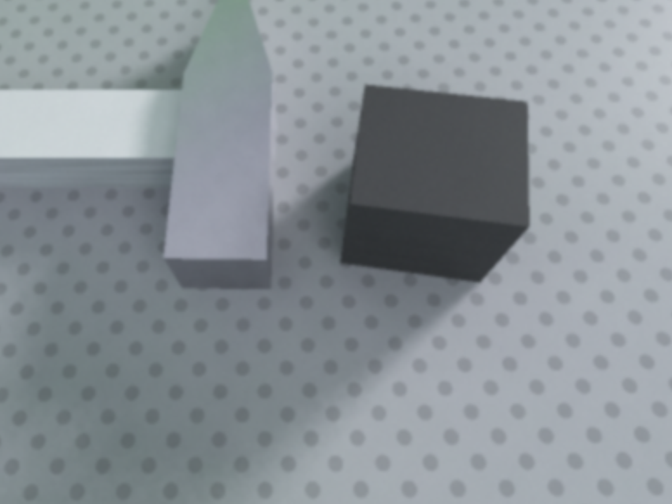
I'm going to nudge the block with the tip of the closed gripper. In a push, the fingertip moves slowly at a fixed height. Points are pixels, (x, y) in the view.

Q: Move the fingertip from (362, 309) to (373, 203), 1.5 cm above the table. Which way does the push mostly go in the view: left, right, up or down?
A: up

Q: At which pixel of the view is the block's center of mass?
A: (425, 189)

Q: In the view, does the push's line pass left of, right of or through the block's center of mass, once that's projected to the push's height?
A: Left of it

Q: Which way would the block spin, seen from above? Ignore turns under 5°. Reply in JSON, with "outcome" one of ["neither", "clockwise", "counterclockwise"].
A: {"outcome": "clockwise"}
